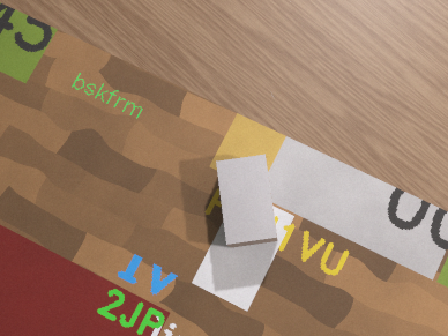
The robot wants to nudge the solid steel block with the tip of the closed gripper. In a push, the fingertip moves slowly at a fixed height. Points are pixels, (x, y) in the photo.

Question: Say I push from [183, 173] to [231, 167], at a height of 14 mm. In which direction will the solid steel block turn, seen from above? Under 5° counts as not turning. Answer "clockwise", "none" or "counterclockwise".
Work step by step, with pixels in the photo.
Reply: In the photo, it goes mostly right.
The center of mass is at [247, 202].
The push's line passes above the center of mass.
Pushing right, above the center of mass, turns it clockwise.
Answer: clockwise
